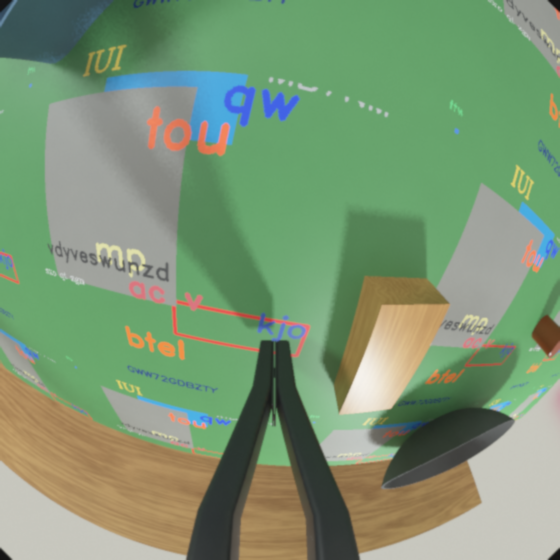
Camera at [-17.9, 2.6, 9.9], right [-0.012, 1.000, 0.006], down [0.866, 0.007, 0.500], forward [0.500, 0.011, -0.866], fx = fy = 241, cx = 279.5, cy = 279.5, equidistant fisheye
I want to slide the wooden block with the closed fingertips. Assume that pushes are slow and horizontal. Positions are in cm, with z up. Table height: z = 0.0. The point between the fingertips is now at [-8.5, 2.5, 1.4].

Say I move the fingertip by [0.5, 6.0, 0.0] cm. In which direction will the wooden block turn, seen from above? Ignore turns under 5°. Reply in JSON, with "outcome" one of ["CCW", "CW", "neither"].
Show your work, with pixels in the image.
The push goes from [274, 354] to [379, 356].
In the image, it goes mostly right.
The center of mass is at [382, 355].
The push's line passes through the center of mass.
Pushing right, through the center of mass, slides it with almost no turn.
Answer: {"outcome": "neither"}
